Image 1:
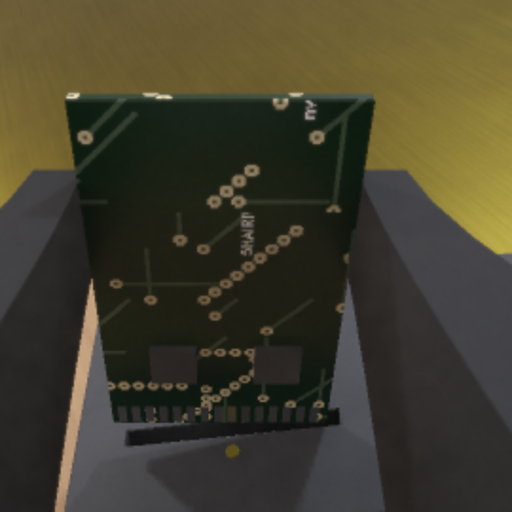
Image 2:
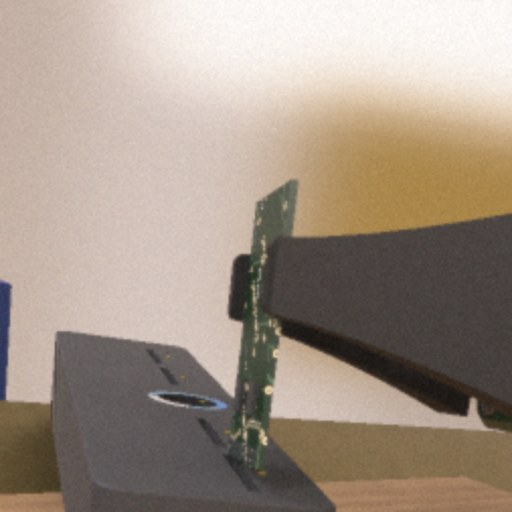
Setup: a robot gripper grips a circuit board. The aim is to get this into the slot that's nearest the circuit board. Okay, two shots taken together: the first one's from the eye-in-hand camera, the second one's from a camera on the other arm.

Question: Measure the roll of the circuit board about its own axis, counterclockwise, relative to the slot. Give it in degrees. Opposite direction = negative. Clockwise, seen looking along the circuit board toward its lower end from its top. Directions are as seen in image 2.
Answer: -1
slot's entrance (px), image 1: [231, 427]
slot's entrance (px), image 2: [241, 471]
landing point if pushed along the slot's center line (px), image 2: [243, 473]
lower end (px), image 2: [244, 462]
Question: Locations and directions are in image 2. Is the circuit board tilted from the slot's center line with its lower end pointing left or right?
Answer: right
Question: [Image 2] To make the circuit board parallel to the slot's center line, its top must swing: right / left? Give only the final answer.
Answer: right
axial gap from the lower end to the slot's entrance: 2.3 mm
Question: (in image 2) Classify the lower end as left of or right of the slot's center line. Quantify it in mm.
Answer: right, 0.4 mm
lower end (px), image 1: [219, 419]
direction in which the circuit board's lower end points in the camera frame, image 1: [0.00, 0.79, 0.61]
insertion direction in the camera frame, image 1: [0.14, 0.78, 0.61]
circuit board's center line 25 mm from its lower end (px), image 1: [219, 294]
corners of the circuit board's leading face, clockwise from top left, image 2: [228, 455], [235, 456], [263, 471], [255, 470]
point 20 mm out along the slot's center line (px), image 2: [255, 374]
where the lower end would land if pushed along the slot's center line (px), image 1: [222, 428]
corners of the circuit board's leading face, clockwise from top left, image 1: [115, 415], [324, 415], [326, 423], [113, 423]
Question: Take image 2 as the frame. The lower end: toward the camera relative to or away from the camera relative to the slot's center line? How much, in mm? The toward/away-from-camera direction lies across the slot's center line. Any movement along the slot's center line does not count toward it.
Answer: toward, 1.5 mm
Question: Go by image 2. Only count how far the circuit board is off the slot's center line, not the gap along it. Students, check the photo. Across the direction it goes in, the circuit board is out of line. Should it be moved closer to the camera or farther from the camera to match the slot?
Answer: Farther
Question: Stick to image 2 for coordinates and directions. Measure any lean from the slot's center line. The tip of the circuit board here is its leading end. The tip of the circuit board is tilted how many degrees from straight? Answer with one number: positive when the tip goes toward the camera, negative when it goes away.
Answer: +8°
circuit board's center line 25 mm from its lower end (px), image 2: [259, 337]
